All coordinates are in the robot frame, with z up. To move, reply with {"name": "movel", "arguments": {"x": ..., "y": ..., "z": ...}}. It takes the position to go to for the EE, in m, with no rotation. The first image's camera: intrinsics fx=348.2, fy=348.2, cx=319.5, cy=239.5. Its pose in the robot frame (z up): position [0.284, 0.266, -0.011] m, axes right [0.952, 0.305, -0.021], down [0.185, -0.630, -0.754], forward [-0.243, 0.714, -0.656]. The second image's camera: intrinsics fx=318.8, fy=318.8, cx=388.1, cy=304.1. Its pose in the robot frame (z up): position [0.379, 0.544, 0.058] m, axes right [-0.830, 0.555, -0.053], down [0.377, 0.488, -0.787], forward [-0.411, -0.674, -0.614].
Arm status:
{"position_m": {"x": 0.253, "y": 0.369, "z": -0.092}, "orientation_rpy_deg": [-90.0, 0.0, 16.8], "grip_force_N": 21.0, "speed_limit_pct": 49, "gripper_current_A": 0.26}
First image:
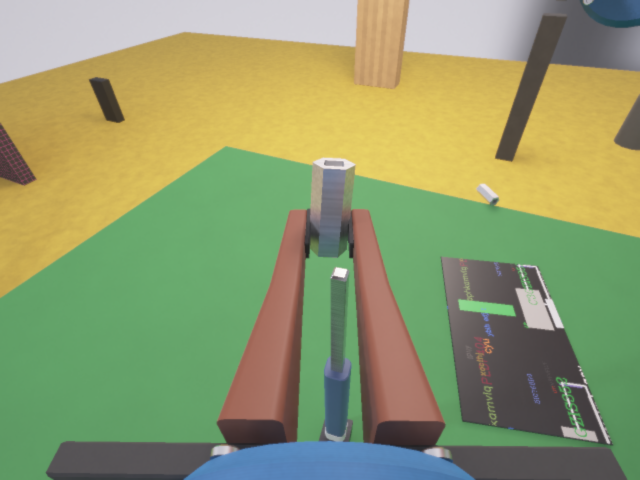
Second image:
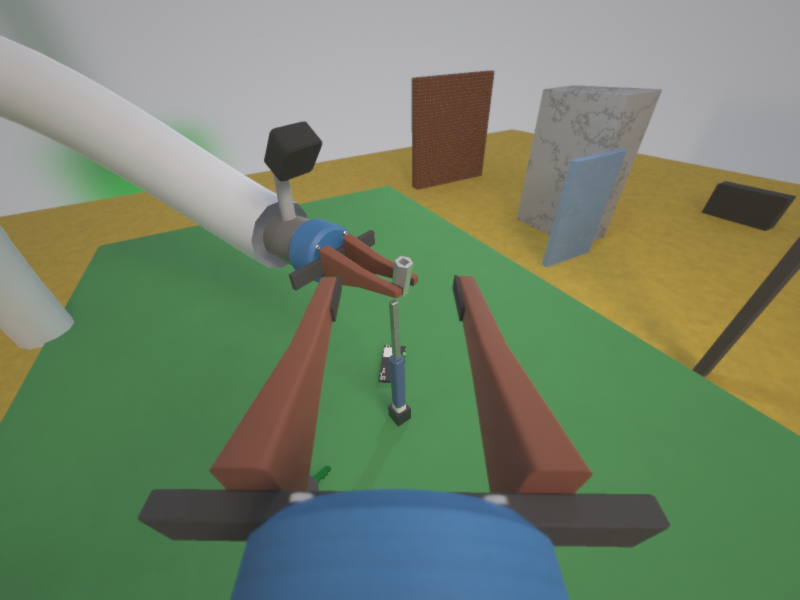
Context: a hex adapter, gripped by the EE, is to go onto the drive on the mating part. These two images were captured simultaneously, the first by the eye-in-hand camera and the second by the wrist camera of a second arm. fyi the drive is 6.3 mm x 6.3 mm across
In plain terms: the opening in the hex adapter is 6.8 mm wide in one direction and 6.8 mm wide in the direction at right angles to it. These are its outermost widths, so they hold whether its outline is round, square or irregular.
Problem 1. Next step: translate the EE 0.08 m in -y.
{"name": "movel", "arguments": {"x": 0.253, "y": 0.289, "z": -0.092}}

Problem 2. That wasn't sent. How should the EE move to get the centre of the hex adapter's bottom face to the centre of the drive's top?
{"name": "movel", "arguments": {"x": 0.259, "y": 0.367, "z": -0.101}}
